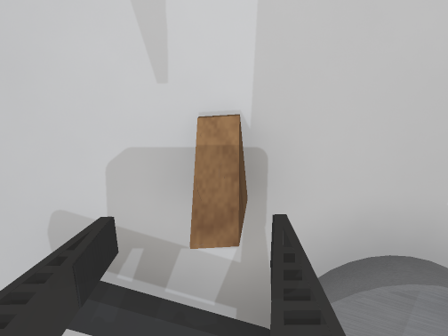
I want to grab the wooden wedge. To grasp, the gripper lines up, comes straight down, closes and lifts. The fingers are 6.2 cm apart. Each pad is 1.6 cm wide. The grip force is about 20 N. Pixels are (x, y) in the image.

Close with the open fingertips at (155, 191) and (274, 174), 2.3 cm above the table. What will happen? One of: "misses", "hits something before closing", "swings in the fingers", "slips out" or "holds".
holds
